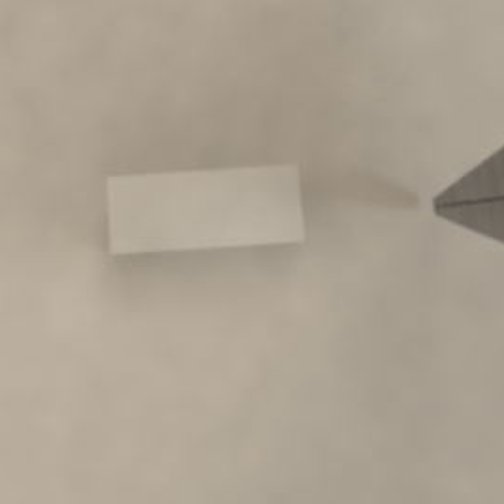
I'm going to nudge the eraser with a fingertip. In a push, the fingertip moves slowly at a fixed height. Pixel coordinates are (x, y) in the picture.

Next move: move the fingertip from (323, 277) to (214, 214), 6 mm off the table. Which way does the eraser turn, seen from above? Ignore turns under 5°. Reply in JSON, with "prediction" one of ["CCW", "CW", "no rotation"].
{"prediction": "CCW"}
